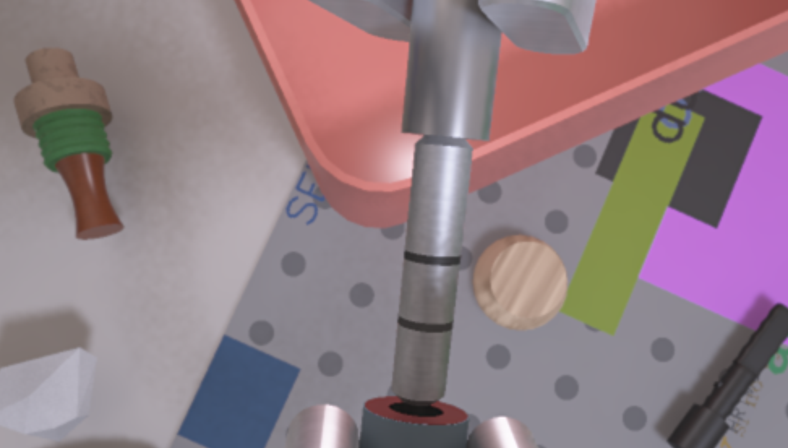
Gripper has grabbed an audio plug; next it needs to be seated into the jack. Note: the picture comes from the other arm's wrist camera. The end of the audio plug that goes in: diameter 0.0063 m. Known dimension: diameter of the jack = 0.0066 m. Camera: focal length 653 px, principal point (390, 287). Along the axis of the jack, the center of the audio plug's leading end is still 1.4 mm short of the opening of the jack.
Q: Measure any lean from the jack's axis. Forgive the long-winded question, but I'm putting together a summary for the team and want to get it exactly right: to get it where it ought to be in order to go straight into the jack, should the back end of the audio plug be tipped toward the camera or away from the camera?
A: Away
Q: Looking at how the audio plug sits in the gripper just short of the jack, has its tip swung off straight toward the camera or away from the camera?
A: Its tip has swung 8° away from the camera.
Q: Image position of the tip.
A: (417, 398)
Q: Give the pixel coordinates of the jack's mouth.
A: (416, 409)
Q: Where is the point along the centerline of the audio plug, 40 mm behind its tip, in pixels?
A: (455, 38)
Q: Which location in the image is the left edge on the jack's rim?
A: (388, 406)
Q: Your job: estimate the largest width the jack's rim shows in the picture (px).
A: 56 px
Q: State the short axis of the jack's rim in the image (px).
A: 14 px
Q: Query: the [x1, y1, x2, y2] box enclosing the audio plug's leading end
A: [398, 391, 436, 405]
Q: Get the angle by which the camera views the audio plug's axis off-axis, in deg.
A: 68°
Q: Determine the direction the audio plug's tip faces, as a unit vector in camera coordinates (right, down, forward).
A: [-0.09, 0.97, 0.21]
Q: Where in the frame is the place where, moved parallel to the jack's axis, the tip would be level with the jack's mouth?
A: (416, 409)
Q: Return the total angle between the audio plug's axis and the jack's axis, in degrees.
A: 8°
